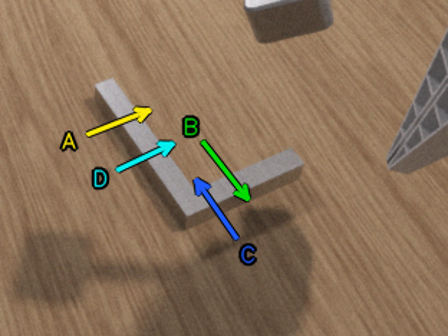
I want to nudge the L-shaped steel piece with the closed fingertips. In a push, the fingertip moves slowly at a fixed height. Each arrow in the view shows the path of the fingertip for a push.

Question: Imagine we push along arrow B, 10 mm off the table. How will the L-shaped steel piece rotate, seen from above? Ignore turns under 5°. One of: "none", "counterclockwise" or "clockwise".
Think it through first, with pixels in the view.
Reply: The push goes from [203, 142] to [247, 198].
In the view, it goes mostly down.
The center of mass is at [183, 162].
The push's line passes right of the center of mass.
Pushing down, right of the center of mass, turns it clockwise.
Answer: clockwise
